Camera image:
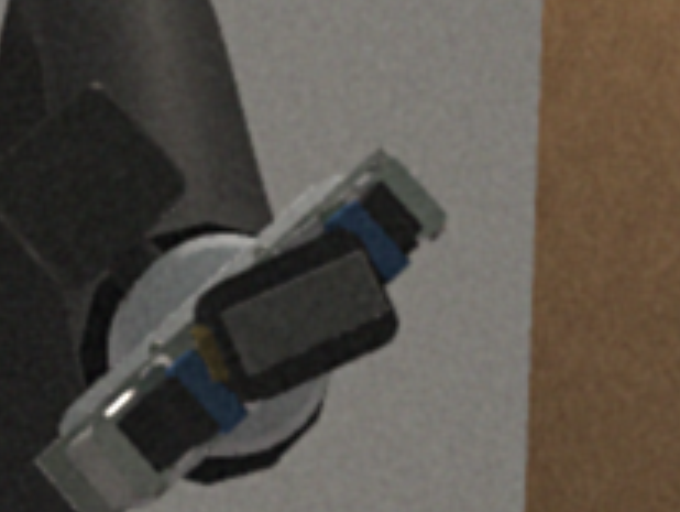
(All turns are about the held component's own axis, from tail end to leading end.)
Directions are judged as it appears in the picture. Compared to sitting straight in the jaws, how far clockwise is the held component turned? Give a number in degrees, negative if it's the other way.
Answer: +18
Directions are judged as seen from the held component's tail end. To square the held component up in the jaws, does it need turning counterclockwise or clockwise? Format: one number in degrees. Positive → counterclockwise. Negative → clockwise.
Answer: -18
